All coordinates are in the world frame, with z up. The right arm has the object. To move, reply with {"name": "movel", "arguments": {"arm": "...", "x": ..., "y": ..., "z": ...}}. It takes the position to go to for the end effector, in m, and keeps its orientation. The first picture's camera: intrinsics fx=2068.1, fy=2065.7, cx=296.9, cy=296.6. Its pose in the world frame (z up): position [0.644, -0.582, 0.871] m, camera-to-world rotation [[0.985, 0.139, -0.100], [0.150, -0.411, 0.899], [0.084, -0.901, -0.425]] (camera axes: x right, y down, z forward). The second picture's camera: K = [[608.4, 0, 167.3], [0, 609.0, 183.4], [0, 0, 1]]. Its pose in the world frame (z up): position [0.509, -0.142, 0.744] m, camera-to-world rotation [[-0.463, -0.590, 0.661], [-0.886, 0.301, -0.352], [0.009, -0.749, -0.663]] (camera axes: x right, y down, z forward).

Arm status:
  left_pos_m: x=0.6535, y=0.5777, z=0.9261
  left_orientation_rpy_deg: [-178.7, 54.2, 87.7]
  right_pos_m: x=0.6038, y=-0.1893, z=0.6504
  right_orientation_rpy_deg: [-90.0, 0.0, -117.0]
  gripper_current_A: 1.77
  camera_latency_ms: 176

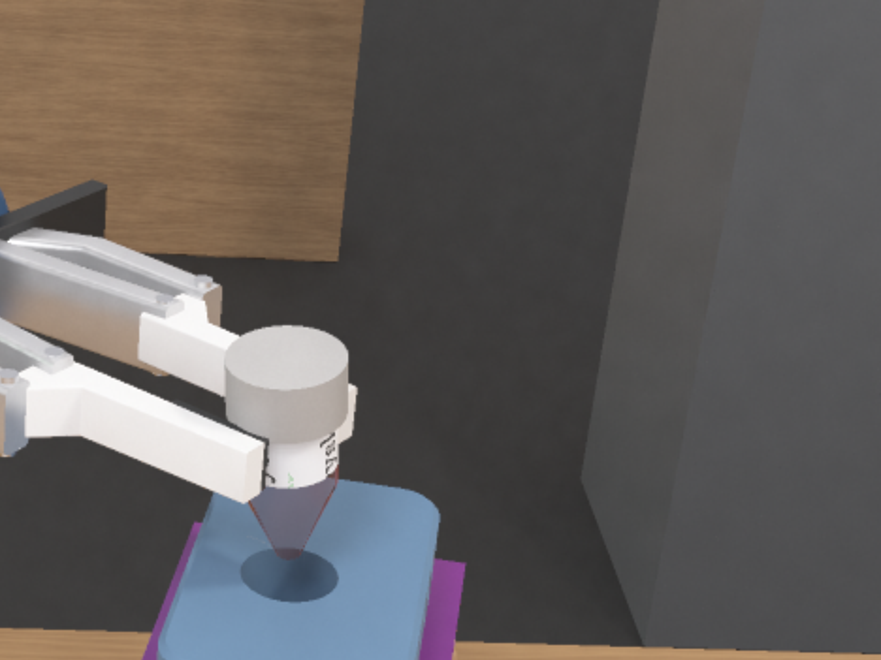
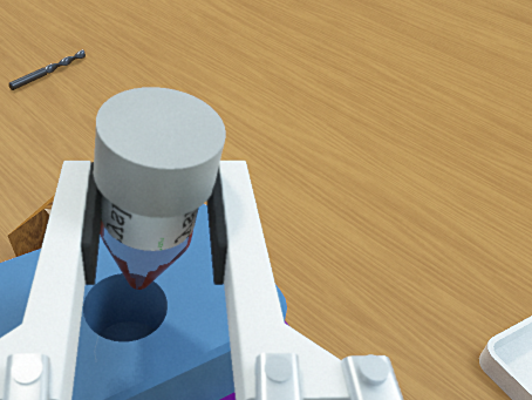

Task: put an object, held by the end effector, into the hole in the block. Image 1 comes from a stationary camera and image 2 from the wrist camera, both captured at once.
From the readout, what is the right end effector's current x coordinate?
0.6038
